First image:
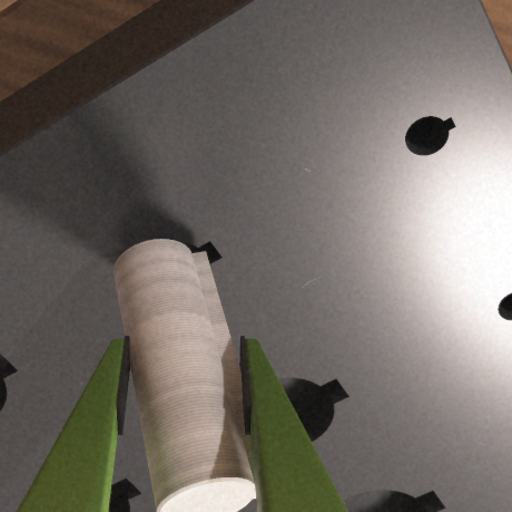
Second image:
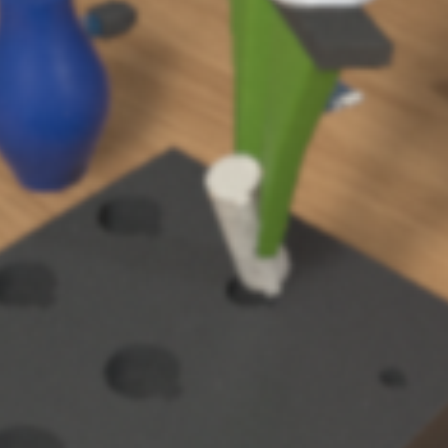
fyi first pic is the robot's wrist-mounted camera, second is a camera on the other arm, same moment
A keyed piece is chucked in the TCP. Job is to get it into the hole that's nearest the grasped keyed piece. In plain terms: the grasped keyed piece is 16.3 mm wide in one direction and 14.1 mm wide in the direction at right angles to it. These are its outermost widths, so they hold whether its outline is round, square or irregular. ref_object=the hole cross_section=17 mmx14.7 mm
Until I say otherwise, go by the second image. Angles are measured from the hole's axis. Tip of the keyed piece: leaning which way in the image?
Right

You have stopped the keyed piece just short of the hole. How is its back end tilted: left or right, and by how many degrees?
Left, 12.2°

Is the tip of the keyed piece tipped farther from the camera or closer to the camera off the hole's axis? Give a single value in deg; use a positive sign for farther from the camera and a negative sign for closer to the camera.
14.3

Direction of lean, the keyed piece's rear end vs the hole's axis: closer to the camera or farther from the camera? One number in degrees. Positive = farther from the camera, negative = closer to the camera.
-14.3

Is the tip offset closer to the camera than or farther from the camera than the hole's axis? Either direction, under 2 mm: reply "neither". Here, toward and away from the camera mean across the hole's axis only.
farther

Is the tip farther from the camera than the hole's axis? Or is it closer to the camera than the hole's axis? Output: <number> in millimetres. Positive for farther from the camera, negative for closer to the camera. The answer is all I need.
4.5

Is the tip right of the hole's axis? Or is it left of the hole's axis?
right

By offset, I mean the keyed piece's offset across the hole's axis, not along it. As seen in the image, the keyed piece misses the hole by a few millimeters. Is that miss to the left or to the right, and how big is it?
To the right, 3.9 mm

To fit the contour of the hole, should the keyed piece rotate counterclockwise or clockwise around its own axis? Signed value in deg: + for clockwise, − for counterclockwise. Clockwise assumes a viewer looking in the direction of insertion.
-32.1
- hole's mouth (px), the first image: (171, 273)
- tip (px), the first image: (153, 264)
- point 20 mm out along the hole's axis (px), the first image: (173, 348)
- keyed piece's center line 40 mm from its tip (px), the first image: (203, 487)
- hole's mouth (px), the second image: (250, 290)
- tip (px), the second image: (264, 269)
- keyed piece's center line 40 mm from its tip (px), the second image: (235, 181)
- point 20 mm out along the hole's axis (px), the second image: (251, 235)
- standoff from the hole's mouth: 3.9 mm
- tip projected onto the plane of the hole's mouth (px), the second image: (264, 279)
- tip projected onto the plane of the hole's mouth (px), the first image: (153, 251)

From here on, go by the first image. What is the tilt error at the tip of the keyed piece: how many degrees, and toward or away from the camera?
16.0° toward the camera

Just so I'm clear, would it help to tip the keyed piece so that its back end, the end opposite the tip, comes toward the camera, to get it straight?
Yes
